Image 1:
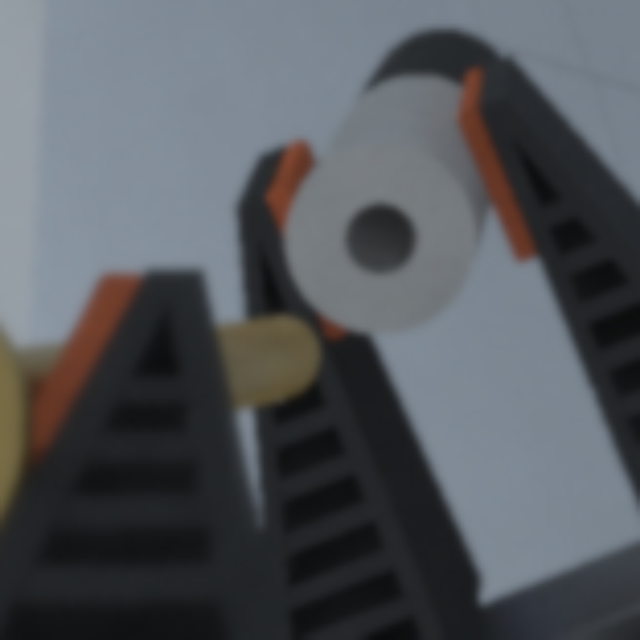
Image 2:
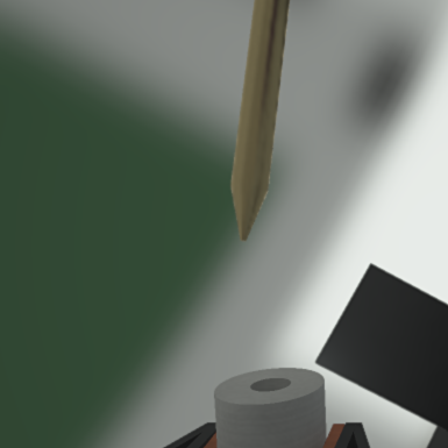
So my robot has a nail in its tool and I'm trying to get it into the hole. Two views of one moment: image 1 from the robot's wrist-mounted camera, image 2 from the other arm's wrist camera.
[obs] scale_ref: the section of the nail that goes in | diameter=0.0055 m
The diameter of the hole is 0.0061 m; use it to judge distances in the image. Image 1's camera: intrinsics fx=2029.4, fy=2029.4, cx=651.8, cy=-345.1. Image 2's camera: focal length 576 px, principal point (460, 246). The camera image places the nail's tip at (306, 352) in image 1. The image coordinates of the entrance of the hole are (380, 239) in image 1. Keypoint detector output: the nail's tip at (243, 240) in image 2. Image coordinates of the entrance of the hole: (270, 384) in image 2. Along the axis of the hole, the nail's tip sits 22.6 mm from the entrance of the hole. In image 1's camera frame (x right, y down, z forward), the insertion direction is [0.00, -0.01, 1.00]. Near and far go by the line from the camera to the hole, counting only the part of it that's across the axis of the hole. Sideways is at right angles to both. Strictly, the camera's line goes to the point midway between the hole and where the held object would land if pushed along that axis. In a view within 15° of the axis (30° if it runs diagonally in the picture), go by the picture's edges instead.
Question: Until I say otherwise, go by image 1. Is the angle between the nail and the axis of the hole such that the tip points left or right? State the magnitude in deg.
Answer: Right, 10°
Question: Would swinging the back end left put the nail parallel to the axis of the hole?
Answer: No
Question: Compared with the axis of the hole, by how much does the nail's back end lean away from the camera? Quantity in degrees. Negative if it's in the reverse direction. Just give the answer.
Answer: -14
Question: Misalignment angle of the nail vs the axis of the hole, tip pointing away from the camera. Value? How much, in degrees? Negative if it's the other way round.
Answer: 14
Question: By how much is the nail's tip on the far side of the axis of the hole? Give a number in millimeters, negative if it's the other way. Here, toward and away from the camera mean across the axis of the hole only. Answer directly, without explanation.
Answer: 3
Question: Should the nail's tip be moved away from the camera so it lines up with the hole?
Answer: No
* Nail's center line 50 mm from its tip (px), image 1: (88, 395)
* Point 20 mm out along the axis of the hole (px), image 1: (345, 317)
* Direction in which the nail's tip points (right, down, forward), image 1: [0.06, 0.29, 0.96]
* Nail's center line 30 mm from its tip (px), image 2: (265, 56)
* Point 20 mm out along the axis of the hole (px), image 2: (264, 257)
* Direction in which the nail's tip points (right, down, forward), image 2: [-0.05, 0.98, -0.18]
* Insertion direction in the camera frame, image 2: [0.01, 0.99, 0.11]
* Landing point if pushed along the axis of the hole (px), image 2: (250, 386)
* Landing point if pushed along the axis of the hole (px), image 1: (351, 259)
